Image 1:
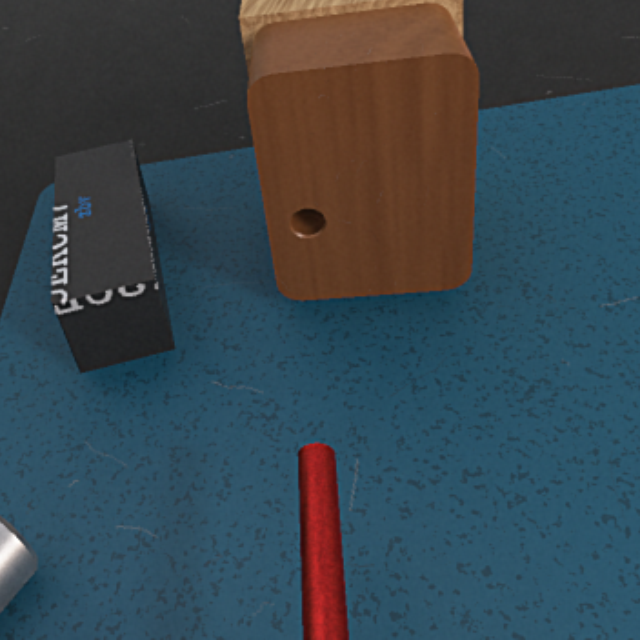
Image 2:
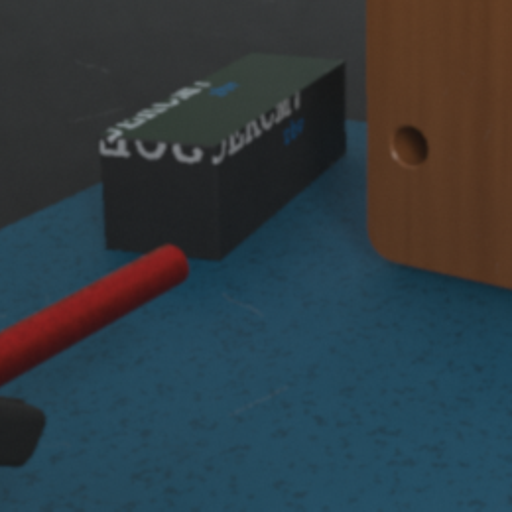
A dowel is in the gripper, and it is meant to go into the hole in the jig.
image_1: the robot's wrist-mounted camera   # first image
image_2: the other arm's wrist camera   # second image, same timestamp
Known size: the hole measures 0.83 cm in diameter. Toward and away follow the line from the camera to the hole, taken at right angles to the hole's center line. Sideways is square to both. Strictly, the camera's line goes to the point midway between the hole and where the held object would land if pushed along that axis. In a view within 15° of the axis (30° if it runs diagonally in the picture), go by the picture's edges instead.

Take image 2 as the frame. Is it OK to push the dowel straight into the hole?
Yes. It's lined up and straight, so guide it straight in.
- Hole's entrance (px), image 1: (307, 223)
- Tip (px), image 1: (316, 454)
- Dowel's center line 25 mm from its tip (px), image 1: (324, 603)
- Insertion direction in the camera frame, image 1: [0.06, -0.58, 0.82]
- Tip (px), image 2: (172, 264)
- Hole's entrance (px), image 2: (409, 146)
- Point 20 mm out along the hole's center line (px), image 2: (351, 175)
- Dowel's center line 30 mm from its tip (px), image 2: (15, 351)
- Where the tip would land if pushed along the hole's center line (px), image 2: (410, 147)
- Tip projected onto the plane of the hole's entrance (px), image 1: (308, 223)
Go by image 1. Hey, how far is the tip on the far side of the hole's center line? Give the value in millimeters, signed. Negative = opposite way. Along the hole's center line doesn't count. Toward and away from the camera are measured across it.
0.0
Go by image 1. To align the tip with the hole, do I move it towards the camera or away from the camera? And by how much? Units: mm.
0.0 mm
